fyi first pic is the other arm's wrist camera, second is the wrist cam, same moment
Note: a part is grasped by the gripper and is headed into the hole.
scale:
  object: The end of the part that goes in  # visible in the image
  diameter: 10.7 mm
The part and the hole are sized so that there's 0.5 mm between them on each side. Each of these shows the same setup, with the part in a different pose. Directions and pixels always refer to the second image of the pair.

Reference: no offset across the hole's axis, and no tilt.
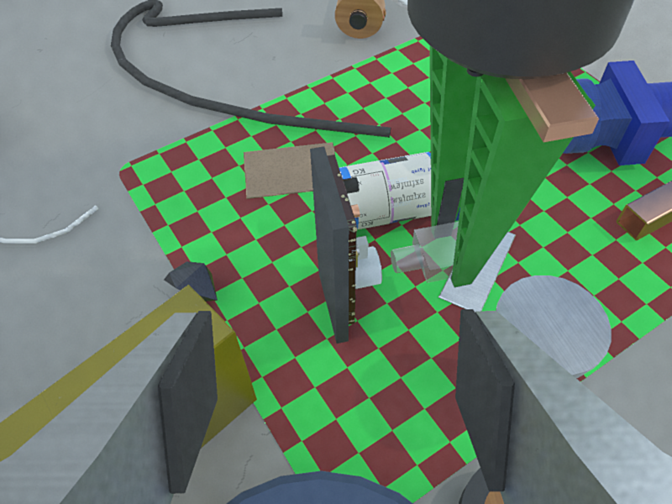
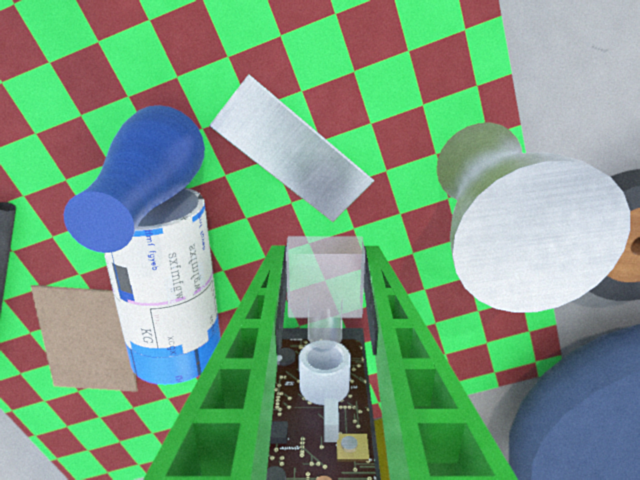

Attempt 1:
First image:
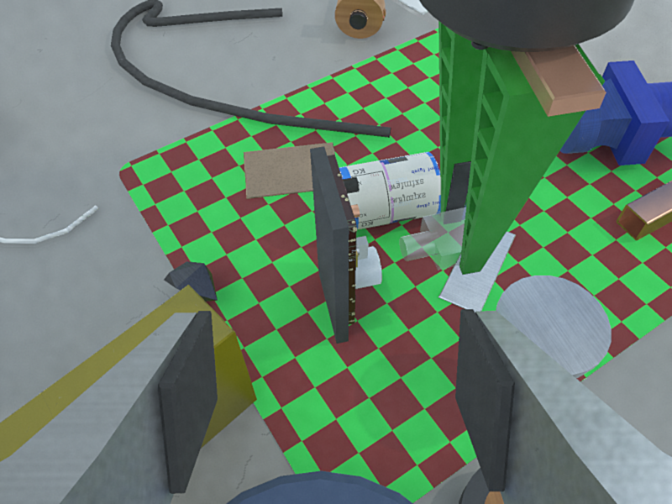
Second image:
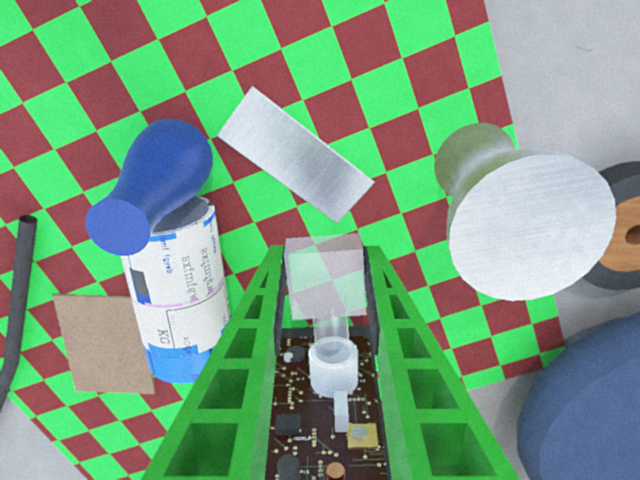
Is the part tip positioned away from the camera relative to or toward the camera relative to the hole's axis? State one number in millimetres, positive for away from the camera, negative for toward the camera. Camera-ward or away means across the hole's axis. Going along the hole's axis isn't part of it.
-7.9
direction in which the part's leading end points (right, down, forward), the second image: [0.08, 0.89, 0.45]
